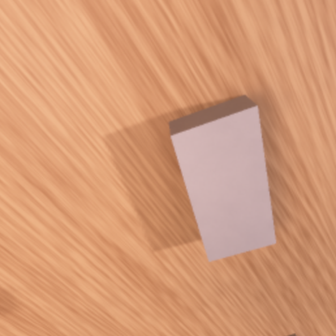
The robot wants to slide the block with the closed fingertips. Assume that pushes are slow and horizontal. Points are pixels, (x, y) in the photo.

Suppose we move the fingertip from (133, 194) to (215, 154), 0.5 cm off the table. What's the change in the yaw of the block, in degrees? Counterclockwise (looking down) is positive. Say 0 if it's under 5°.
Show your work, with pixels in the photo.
In the photo, it goes mostly right.
The center of mass is at (225, 185). Projected to the push's height, it's at (223, 180).
The push's line passes above the center of mass.
Pushing right, above the center of mass, turns it clockwise.
Answer: -35
